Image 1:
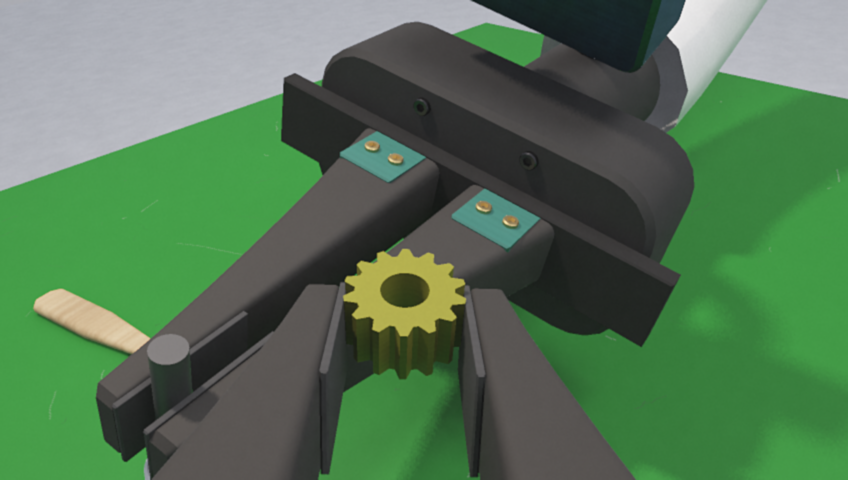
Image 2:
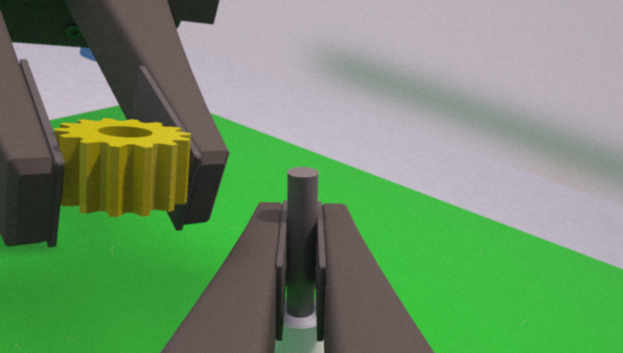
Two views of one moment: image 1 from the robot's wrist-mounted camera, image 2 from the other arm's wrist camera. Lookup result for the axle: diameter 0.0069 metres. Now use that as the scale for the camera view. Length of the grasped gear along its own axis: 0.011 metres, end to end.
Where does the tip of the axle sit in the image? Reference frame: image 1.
(168, 349)
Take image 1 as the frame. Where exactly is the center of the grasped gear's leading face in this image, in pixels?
(403, 333)
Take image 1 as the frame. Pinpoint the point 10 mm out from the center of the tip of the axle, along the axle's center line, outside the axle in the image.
(164, 308)
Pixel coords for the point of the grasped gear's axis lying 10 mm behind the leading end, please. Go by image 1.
(404, 293)
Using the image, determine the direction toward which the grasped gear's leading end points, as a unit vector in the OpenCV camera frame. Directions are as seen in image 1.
[-0.04, 0.76, 0.65]
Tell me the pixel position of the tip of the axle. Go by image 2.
(303, 172)
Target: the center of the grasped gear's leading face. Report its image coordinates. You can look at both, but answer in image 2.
(123, 195)
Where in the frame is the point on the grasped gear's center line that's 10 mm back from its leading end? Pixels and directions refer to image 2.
(125, 136)
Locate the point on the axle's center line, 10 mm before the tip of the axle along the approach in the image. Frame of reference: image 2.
(303, 127)
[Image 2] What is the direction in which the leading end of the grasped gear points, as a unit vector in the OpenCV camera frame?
[-0.12, 0.96, 0.27]
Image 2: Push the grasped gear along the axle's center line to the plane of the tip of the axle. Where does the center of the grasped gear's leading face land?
(126, 221)
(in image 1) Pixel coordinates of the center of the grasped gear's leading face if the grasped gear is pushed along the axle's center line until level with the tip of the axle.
(400, 351)
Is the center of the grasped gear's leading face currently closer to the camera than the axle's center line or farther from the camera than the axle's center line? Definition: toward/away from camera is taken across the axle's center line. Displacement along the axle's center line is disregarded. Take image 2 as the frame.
Closer
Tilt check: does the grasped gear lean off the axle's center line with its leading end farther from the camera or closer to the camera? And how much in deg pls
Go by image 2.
4° closer
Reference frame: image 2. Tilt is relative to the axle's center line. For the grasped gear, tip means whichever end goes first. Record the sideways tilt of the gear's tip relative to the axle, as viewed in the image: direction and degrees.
Left, 6°
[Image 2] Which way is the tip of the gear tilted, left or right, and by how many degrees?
Left, 6 degrees
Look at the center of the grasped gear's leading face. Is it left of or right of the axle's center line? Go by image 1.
Right
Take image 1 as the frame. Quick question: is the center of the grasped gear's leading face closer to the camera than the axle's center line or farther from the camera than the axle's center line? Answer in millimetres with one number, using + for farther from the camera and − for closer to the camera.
1.3
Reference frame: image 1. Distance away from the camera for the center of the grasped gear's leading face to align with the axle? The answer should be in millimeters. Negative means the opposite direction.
-1.3
